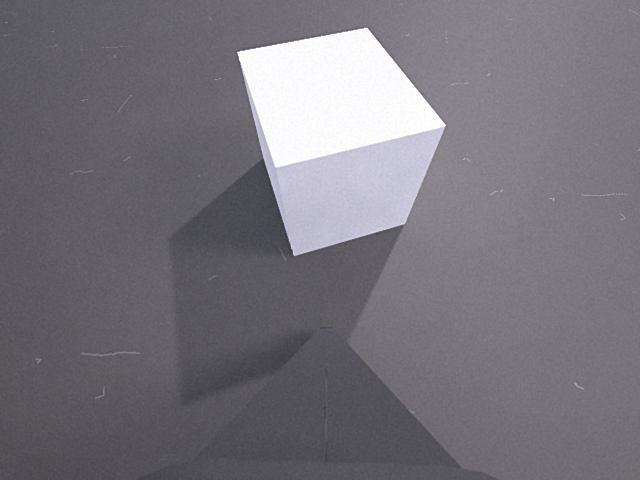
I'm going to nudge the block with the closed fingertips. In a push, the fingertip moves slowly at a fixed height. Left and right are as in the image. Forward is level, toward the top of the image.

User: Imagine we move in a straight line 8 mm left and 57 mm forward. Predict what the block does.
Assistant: It slides, and turns clockwise by about 5° (seen from above).
